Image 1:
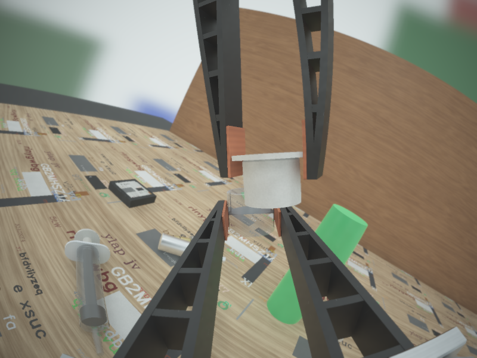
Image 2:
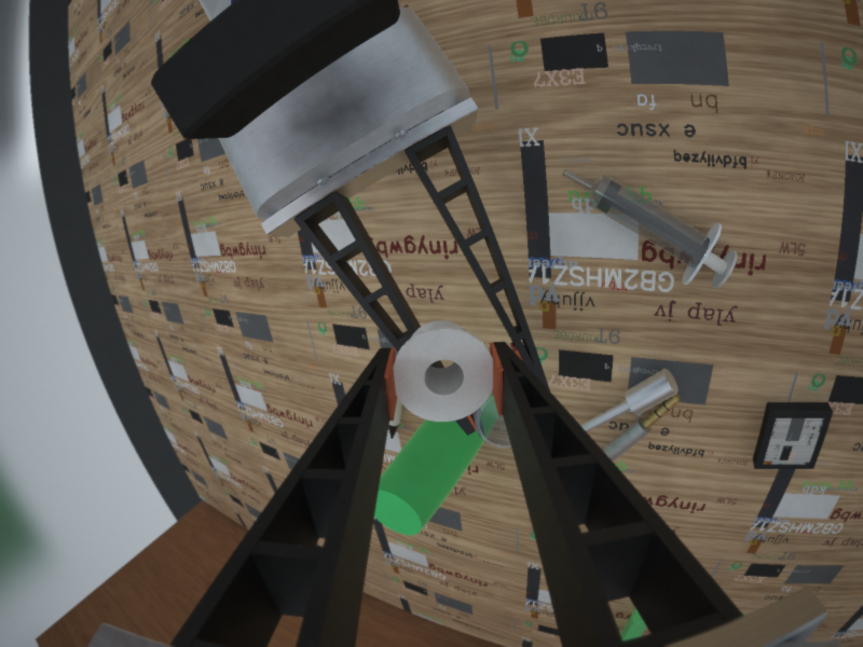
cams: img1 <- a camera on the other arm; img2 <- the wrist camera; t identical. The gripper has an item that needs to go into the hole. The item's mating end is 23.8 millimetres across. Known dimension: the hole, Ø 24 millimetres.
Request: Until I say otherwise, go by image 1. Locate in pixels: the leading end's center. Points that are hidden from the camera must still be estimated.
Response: (273, 202)
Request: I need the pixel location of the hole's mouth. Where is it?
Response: (250, 190)
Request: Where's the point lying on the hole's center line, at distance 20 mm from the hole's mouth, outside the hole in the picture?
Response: (248, 155)
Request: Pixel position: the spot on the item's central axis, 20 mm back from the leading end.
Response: (270, 154)
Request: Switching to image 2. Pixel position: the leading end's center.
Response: (440, 352)
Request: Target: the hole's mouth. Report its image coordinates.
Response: (510, 420)
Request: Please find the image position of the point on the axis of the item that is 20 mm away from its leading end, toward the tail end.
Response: (444, 377)
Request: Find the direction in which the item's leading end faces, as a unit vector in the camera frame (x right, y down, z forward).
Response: [-0.04, -0.30, 0.95]
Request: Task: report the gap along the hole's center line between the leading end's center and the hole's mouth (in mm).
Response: 0 mm
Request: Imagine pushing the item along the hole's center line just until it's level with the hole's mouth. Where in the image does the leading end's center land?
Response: (440, 352)
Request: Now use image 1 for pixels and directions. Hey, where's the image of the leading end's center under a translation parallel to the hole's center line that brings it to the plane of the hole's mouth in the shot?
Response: (273, 203)
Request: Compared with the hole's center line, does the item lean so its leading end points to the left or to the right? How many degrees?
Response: right, 1°
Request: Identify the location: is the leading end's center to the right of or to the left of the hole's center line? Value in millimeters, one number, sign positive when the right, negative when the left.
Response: +11
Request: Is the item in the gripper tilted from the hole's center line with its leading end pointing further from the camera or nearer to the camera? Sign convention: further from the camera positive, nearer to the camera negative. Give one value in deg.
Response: -1
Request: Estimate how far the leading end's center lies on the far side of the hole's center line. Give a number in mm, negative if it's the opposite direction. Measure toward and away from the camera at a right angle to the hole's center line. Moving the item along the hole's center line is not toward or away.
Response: -38
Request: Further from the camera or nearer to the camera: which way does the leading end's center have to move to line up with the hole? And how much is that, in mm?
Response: further, 38 mm
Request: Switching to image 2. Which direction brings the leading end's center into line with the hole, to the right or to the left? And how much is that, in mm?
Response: right, 19 mm
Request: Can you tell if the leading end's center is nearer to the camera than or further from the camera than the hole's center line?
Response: nearer
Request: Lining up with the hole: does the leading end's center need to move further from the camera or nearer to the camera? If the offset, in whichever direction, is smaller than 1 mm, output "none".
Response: further
